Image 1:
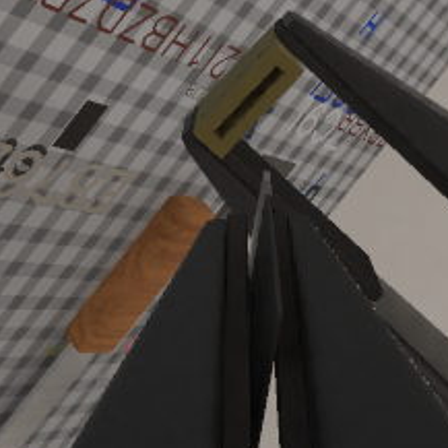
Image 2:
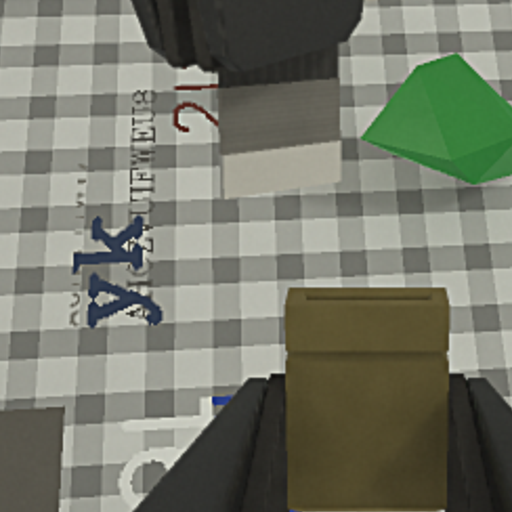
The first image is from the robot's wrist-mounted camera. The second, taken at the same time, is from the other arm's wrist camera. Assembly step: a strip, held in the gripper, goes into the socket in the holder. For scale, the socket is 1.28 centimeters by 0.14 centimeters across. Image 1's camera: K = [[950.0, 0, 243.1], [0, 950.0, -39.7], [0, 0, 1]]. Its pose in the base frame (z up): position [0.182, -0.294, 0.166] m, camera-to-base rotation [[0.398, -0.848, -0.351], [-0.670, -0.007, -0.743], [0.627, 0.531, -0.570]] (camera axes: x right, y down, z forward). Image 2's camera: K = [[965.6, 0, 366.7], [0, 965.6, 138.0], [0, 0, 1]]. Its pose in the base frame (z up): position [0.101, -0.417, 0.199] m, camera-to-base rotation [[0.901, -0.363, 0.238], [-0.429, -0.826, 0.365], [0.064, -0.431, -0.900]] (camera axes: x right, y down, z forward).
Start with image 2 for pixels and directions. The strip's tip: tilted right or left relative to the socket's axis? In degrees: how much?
0.0°
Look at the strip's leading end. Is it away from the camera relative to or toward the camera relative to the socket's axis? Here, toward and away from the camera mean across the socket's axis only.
Toward
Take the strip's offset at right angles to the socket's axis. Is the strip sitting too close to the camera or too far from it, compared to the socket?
Too close
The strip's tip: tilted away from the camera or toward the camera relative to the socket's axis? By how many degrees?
0.0°
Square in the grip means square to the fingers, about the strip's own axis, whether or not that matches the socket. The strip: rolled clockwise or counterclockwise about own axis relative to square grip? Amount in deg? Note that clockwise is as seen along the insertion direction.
12.3° clockwise
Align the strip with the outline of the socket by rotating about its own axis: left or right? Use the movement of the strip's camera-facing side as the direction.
Left
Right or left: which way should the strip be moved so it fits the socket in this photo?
right
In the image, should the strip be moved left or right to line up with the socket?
Right
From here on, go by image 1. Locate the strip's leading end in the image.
(258, 218)
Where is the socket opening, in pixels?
(248, 102)
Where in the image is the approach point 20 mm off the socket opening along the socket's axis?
(249, 135)
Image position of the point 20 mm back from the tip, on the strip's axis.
(261, 279)
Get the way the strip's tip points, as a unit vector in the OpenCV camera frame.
[0.00, -0.05, 1.00]
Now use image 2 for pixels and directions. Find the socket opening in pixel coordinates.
(367, 296)
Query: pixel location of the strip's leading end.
(282, 189)
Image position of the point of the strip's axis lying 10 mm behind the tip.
(280, 82)
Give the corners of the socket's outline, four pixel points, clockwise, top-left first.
(306, 294), (428, 294), (428, 298), (305, 298)
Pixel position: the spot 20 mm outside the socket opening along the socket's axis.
(367, 108)
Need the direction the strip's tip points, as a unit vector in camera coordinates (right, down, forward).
[0.00, 0.98, 0.19]
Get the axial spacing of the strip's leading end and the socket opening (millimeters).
13.8
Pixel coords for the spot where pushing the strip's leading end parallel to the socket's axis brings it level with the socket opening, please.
(285, 329)
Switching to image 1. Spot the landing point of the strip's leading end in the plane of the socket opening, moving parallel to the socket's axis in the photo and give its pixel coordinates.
(256, 187)
